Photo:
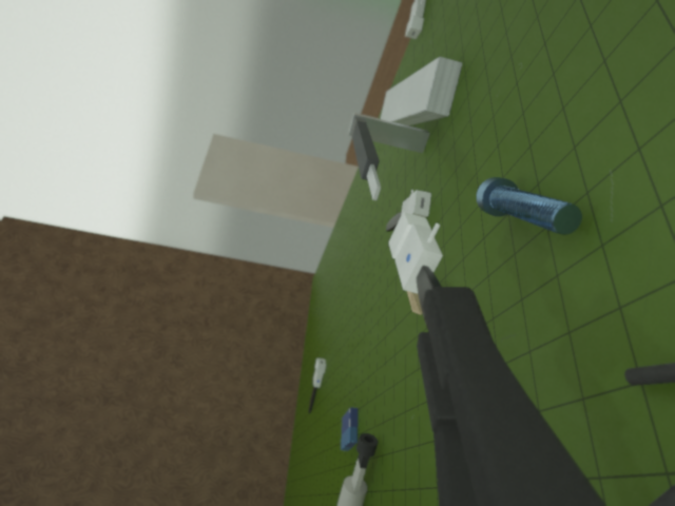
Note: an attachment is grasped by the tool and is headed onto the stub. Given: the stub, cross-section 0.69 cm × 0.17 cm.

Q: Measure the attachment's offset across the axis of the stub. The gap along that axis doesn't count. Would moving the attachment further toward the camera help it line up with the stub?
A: Yes

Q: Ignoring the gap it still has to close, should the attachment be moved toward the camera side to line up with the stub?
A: Yes

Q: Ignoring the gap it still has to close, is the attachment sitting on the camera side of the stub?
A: No

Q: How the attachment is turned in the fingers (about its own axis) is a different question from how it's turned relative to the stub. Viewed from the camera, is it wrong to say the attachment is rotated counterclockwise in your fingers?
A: Yes

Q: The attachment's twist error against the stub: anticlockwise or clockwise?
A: The twist error is clockwise.

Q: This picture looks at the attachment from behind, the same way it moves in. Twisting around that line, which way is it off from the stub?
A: Clockwise.

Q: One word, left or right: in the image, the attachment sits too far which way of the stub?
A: right

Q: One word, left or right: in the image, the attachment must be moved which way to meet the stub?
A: left

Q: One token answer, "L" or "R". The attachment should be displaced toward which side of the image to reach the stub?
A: L
